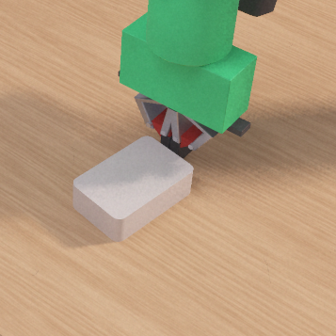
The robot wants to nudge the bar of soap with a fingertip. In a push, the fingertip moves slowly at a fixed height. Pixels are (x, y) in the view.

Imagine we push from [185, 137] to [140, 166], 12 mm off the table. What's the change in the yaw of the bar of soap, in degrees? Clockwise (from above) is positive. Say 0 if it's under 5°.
-13
